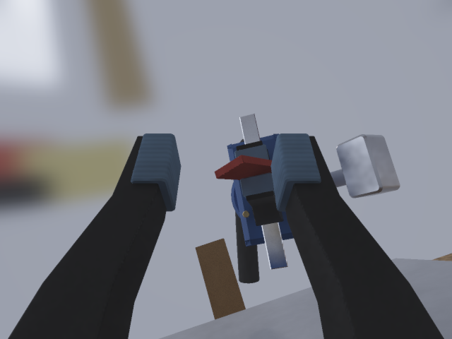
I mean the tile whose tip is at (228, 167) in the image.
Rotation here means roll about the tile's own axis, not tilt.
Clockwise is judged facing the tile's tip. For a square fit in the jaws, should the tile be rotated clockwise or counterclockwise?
Clockwise
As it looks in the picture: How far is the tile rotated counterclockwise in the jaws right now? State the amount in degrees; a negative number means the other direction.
10
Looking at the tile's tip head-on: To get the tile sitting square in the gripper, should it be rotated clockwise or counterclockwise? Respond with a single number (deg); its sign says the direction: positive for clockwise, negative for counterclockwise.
10
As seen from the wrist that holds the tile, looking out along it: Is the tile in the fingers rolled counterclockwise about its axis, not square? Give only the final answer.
No
